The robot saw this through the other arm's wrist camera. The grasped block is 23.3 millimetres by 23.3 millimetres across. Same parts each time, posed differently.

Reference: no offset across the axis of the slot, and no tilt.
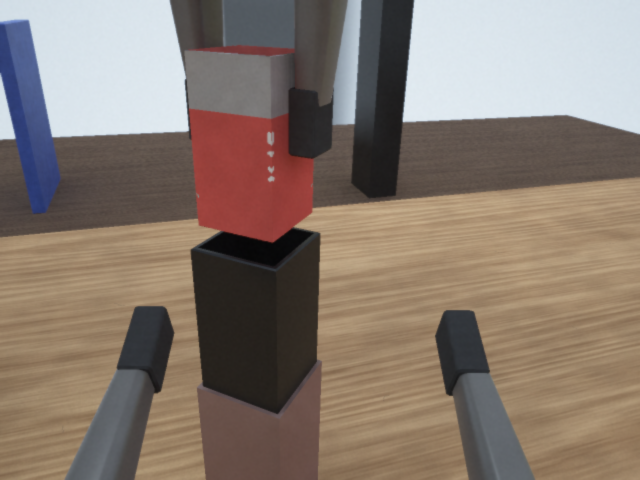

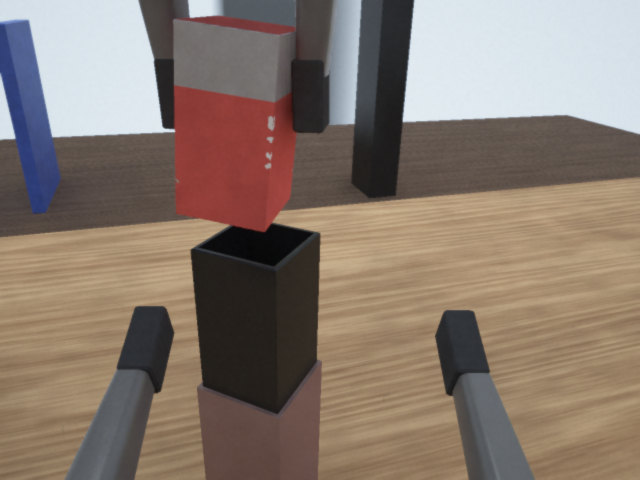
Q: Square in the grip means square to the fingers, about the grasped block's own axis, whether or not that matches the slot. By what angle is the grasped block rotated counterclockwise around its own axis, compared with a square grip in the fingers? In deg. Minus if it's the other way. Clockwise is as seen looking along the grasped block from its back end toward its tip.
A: -3
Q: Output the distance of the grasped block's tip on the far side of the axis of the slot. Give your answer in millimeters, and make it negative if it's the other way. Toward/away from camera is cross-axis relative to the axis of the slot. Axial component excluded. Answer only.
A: -5.3
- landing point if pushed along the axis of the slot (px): x=238, y=248

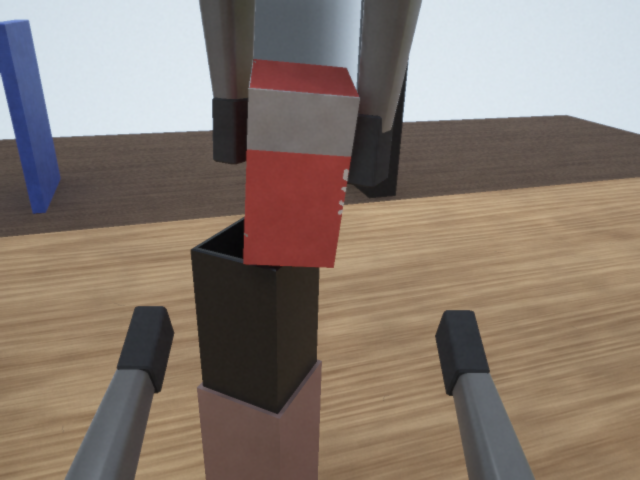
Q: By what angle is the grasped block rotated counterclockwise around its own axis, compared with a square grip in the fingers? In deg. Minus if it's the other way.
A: 29
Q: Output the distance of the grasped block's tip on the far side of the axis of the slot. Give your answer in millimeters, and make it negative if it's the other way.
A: -6.9
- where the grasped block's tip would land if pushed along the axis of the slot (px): x=288, y=250

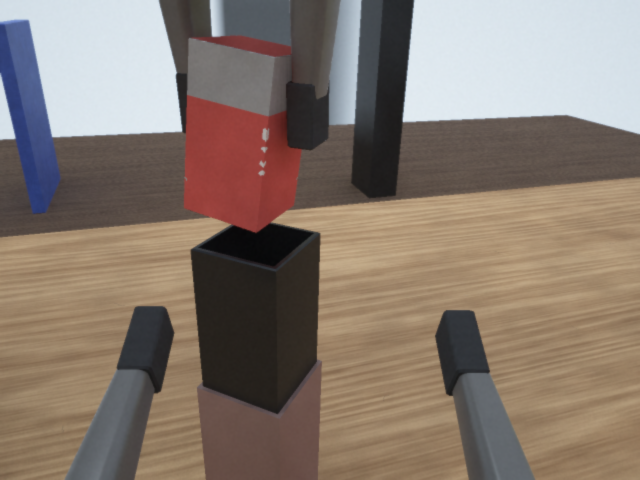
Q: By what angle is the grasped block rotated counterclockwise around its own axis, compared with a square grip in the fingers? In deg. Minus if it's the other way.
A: 0
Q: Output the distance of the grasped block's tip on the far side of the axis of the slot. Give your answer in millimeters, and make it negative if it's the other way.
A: 6.6
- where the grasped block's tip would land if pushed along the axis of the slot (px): x=242, y=231

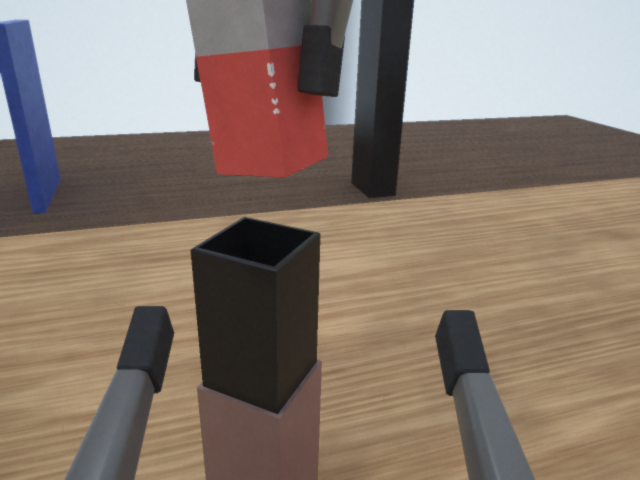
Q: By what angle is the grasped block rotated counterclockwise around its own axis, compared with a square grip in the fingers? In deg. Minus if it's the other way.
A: -5
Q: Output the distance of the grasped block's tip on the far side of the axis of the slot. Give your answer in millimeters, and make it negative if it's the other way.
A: 9.1
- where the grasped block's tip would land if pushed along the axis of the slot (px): x=274, y=227

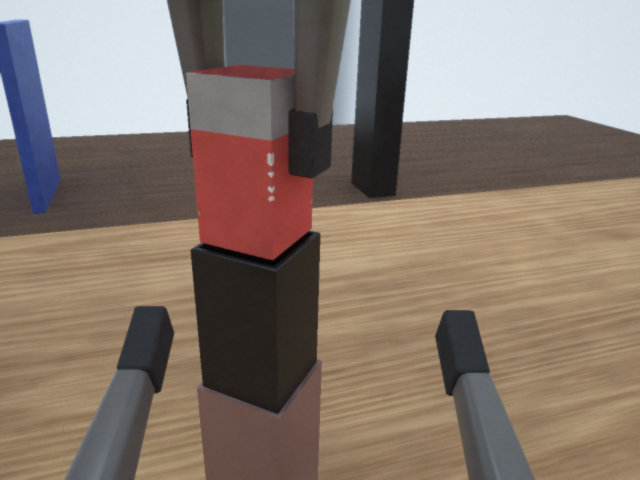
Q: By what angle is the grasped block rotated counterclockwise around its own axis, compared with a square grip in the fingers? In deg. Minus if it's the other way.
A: 0
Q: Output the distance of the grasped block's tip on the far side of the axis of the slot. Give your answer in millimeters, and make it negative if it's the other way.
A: 0.0
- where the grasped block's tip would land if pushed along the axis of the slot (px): x=258, y=240

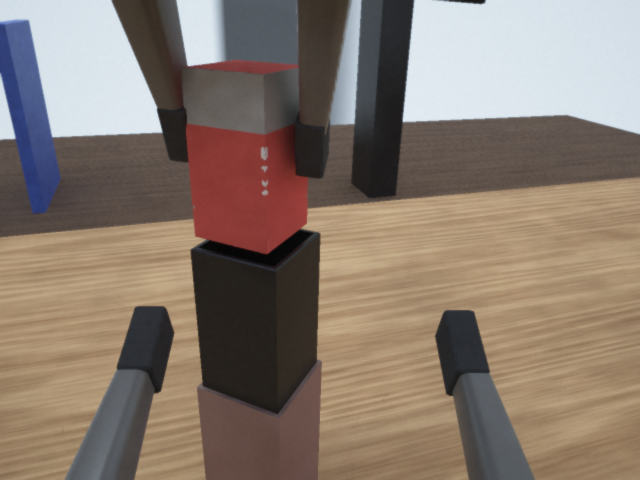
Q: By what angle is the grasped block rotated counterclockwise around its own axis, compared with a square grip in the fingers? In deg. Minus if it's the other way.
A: -17
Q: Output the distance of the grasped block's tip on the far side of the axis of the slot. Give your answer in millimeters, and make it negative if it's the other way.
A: 1.4
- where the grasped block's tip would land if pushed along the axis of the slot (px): x=253, y=238

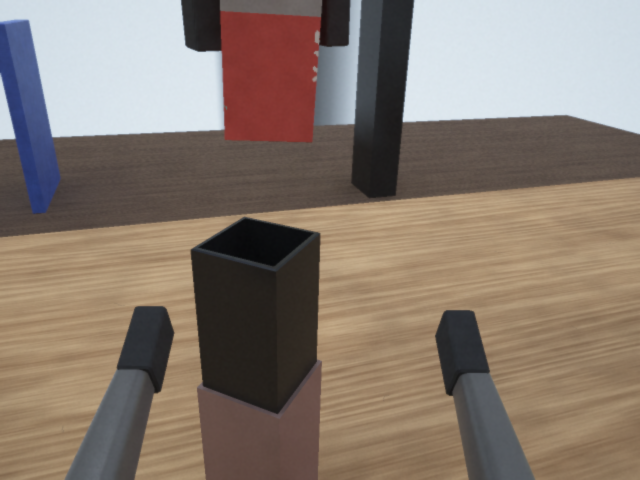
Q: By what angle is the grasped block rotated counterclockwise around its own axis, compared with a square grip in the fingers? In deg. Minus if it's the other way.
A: -21
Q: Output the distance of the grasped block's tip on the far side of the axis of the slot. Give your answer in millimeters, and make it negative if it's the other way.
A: 12.0
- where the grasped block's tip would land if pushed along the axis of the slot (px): x=269, y=223
